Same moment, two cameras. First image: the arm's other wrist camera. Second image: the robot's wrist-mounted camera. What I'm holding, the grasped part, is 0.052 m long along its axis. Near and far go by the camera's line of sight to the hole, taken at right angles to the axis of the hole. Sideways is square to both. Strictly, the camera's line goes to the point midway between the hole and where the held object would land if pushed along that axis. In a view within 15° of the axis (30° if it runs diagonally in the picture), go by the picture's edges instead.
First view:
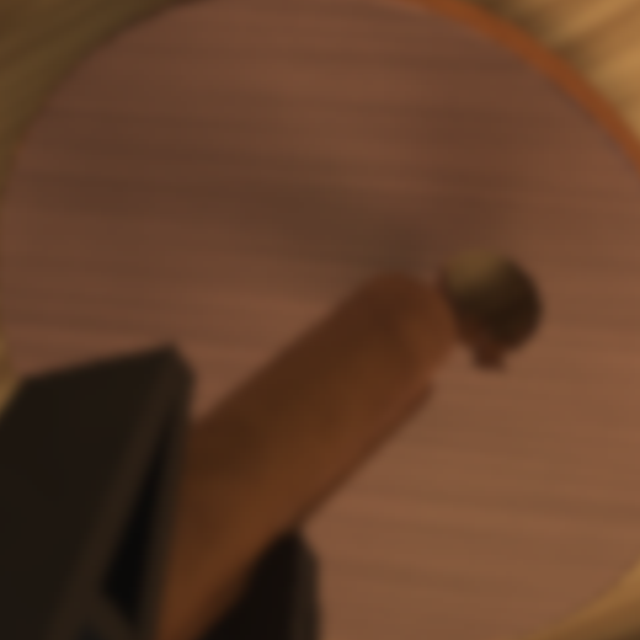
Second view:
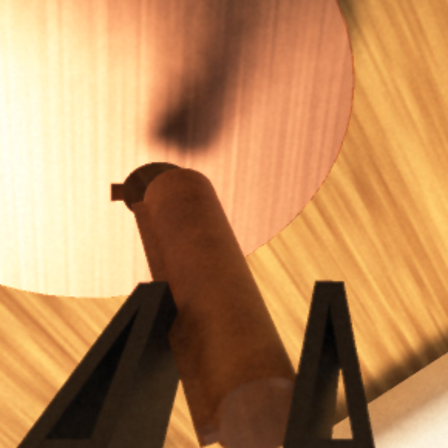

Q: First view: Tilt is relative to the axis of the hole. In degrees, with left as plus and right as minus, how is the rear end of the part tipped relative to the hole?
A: +7°
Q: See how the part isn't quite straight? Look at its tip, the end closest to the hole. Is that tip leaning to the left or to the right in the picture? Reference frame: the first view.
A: Right
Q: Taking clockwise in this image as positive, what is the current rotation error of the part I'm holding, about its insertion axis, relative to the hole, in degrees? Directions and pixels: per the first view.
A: -15°
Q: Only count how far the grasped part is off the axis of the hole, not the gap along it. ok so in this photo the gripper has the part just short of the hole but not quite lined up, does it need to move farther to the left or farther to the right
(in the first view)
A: farther to the right
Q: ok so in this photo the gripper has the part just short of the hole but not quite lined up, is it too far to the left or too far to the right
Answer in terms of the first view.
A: too far to the left
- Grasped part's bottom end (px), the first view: [406, 322]
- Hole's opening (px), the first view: [486, 303]
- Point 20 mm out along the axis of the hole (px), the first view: [420, 408]
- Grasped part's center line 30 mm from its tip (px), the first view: [226, 484]
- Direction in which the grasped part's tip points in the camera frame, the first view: [0.33, -0.38, 0.86]
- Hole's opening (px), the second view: [158, 191]
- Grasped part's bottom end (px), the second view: [179, 197]
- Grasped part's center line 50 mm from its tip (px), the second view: [258, 409]
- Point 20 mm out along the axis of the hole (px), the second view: [173, 270]
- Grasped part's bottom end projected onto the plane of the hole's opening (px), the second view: [172, 164]
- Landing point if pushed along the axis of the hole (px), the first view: [436, 280]
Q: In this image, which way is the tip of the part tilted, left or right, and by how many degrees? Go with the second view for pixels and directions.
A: Left, 4 degrees
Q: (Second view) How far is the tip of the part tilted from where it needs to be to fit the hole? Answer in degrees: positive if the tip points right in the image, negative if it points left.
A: -4°
